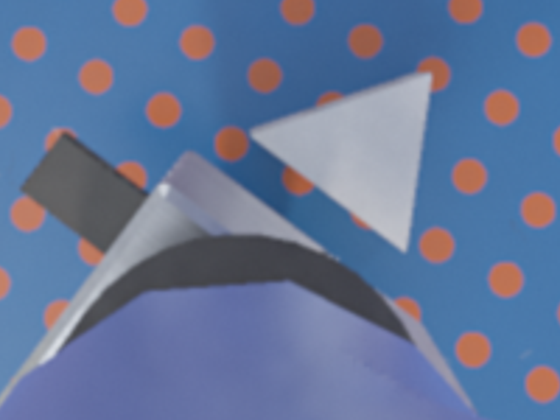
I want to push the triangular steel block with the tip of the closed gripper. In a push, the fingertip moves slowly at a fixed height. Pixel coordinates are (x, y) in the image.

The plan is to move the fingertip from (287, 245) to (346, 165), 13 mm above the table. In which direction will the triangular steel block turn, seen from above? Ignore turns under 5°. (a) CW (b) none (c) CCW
b

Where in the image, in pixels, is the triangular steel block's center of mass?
(358, 149)

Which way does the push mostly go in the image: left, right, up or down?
up
